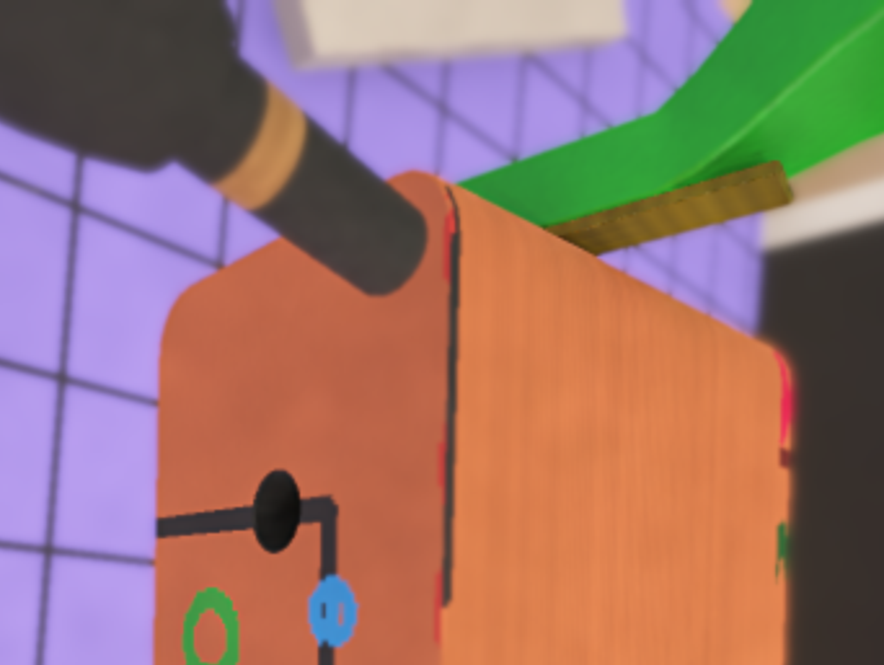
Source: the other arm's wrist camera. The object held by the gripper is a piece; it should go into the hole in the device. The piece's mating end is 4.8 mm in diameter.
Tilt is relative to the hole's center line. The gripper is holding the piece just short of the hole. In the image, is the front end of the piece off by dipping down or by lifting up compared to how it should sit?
down
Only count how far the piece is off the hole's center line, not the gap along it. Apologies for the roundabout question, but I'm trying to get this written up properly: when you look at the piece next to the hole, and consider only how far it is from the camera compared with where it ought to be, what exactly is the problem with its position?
It's too close to the camera
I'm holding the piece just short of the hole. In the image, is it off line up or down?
up
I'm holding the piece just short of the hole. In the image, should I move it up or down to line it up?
down
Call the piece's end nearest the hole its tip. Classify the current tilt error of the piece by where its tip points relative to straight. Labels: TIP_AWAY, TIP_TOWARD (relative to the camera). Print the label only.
TIP_AWAY
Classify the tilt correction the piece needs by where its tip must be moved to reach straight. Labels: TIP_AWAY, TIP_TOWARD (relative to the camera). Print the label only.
TIP_TOWARD
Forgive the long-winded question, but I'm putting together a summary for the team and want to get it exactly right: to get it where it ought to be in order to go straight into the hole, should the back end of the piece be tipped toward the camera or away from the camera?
Away
